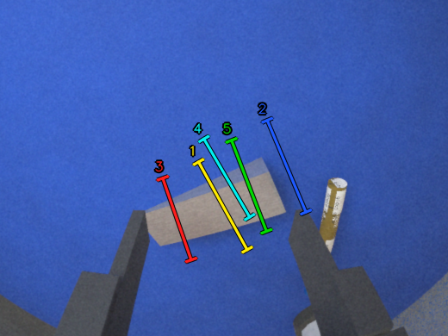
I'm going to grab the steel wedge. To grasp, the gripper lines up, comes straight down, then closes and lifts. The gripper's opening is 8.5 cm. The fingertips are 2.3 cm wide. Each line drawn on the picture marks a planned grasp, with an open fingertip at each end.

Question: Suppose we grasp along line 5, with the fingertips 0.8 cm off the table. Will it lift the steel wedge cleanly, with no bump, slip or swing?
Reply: Yes.
